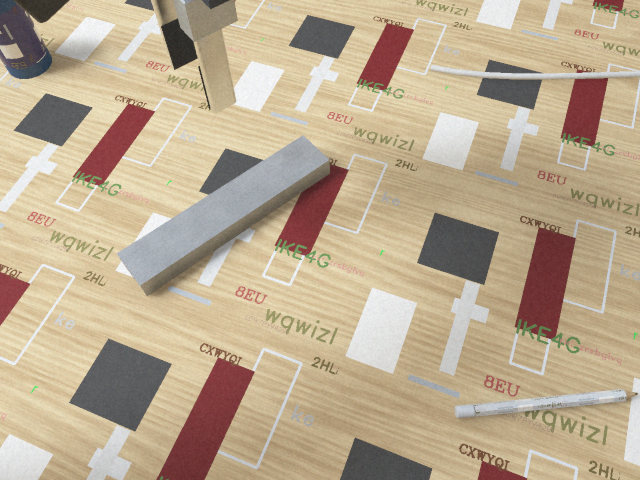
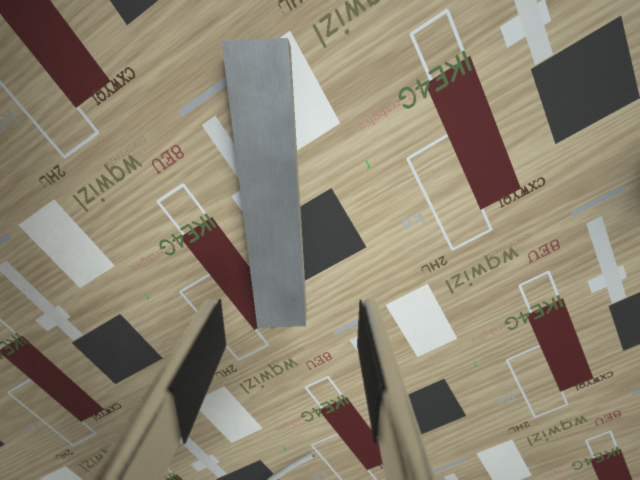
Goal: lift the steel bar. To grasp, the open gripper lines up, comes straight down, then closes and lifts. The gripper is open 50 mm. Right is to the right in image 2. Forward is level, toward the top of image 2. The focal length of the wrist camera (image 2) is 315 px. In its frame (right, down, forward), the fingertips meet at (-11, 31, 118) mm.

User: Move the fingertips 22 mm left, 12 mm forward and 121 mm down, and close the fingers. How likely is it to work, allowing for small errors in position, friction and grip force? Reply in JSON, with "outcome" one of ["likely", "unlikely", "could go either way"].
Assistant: {"outcome": "could go either way"}

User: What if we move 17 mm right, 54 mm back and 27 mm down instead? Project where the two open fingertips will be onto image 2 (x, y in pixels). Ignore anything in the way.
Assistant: (282, 380) and (380, 380)
